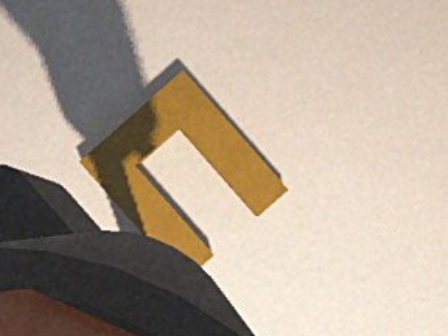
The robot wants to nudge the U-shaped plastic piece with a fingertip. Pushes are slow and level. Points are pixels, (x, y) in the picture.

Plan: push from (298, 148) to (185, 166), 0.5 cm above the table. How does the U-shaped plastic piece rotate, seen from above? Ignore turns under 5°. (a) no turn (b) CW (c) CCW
a

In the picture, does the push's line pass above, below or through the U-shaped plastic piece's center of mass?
Through it

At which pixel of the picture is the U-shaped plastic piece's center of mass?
(177, 169)

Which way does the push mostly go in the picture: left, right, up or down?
left
